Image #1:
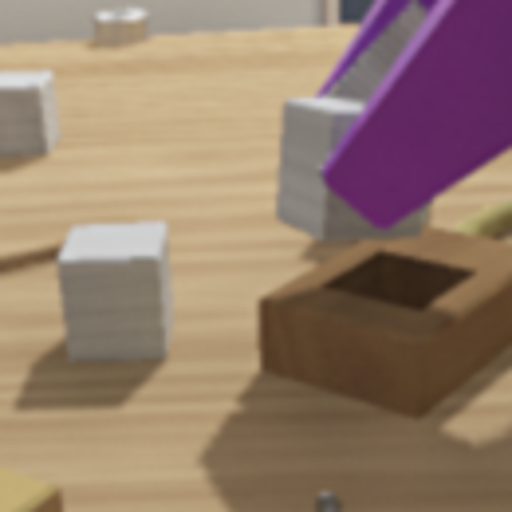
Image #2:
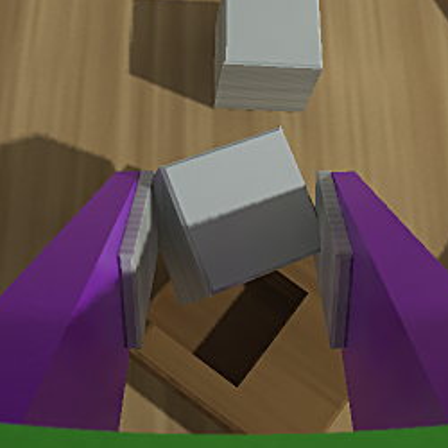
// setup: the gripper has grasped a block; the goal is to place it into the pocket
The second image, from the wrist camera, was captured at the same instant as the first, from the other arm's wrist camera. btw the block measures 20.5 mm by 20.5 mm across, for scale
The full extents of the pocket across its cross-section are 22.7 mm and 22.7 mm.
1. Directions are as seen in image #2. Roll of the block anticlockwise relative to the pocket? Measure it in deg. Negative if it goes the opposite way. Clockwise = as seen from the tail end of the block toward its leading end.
-29

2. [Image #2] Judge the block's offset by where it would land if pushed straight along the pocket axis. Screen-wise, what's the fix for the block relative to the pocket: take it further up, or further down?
Take it further down on the screen.

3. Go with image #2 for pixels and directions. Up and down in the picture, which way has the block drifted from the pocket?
Up

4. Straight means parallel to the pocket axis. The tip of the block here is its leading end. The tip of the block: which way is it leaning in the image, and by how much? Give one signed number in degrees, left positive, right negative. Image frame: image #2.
9°

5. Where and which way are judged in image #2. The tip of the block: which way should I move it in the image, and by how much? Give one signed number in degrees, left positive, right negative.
-9°

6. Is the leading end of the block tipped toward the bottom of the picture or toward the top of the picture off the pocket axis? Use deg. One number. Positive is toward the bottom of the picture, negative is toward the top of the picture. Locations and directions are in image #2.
-5

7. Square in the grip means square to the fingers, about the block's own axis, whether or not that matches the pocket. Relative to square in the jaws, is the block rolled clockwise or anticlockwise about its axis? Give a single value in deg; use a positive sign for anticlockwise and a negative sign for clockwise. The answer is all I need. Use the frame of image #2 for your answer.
23

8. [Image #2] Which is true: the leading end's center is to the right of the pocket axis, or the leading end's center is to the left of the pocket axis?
Left

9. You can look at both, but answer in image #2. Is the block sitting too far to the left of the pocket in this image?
Yes
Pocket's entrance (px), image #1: (399, 278)
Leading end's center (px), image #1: (346, 229)
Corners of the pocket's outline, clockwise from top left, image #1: (318, 286), (380, 249), (479, 271), (420, 311)
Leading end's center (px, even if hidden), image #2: (212, 232)
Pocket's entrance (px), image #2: (225, 303)
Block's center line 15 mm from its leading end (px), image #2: (234, 217)
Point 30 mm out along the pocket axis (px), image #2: (244, 269)
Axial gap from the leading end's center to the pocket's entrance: 1.2 cm
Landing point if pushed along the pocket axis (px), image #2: (207, 248)
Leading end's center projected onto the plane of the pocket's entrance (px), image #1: (345, 287)
